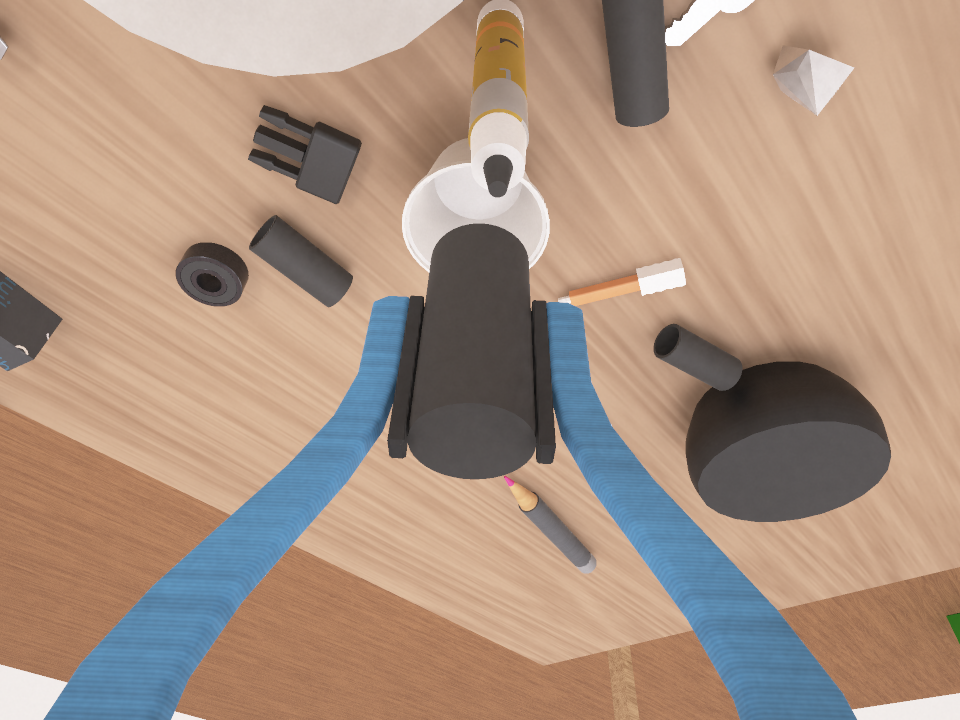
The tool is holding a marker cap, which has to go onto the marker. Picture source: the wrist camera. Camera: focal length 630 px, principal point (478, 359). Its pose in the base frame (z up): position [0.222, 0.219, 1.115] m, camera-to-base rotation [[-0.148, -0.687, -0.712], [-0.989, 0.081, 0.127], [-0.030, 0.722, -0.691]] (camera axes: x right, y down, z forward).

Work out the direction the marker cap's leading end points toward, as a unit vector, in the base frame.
[0.00, 0.00, -1.00]
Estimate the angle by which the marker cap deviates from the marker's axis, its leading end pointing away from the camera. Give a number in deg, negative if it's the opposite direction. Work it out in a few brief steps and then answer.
If it were straight, the marker cap would be seen about 38° from end-on
It's seen about 38° from end-on
Its tail end leans 38 - 38 = 0°
Answer: 0
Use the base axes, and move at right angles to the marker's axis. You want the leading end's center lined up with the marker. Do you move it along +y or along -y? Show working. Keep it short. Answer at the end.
Move right ≈ 3.2 mm, along [-0.16, -0.99, 0.00]
Move farther from the camera ≈ 1.5 mm, along [-0.99, 0.16, 0.00]
y: 3.2 × -0.99 + 1.5 × 0.16 = -2.9 mm
Answer: -y
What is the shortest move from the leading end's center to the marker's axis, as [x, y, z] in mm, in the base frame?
[-2.0, -2.9, 0.0]
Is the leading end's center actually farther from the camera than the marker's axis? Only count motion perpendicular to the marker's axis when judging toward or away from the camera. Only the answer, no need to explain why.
no
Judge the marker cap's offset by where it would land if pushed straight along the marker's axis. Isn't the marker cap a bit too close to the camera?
Yes
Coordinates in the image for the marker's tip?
(497, 189)
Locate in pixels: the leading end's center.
(479, 263)
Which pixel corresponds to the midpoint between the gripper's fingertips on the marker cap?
(477, 305)
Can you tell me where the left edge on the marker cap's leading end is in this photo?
(431, 262)
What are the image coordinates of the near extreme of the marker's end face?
(498, 180)
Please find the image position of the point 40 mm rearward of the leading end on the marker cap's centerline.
(472, 433)
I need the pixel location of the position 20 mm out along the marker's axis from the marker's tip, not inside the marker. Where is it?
(496, 242)
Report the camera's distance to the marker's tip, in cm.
14.6 cm
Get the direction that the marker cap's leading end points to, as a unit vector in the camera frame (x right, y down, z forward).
[0.03, -0.73, 0.69]
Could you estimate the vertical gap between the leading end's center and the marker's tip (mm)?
29.0 mm
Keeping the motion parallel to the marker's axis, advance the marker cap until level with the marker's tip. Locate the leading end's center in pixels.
(483, 183)
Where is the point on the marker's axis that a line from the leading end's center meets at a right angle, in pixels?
(496, 270)
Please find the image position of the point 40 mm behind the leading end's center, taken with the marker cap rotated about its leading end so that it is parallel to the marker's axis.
(472, 432)
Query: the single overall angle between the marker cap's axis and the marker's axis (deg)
0 degrees
